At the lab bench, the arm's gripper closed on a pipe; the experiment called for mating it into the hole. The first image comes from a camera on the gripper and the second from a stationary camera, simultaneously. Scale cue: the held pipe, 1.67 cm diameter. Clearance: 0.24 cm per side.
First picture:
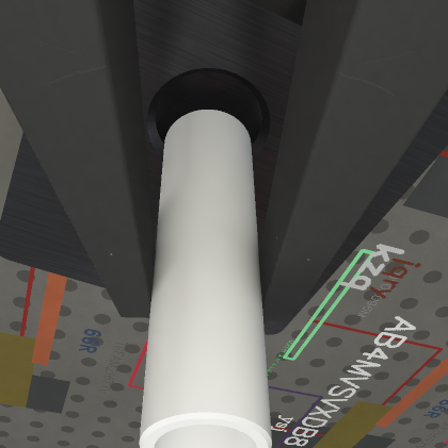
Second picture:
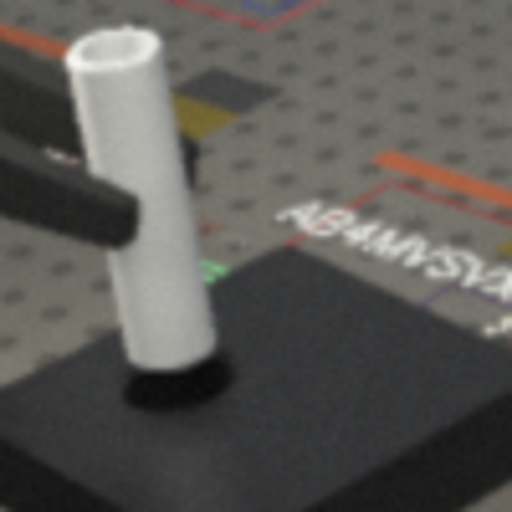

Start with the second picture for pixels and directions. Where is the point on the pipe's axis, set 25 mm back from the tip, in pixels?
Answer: (149, 232)

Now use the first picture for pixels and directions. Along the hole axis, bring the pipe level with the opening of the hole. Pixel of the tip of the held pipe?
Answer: (208, 126)

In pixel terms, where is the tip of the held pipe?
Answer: (207, 147)

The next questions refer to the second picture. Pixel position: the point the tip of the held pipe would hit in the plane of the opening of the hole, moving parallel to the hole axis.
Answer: (178, 377)

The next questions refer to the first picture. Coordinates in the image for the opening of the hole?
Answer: (208, 126)

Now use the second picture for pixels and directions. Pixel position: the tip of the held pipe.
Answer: (172, 345)

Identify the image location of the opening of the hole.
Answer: (178, 377)

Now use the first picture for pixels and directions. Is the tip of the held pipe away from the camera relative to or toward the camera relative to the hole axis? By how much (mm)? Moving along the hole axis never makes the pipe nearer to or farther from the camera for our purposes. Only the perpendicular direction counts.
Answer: 0.1 mm away

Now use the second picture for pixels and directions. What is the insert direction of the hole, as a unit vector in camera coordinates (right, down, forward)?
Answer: [0.06, 0.87, 0.49]

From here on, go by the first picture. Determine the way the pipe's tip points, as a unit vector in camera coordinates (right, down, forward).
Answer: [0.01, -0.76, 0.64]

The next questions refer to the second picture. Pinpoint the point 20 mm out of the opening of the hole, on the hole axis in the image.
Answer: (160, 288)

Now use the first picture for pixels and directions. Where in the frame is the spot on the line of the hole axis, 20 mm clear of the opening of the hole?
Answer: (207, 190)
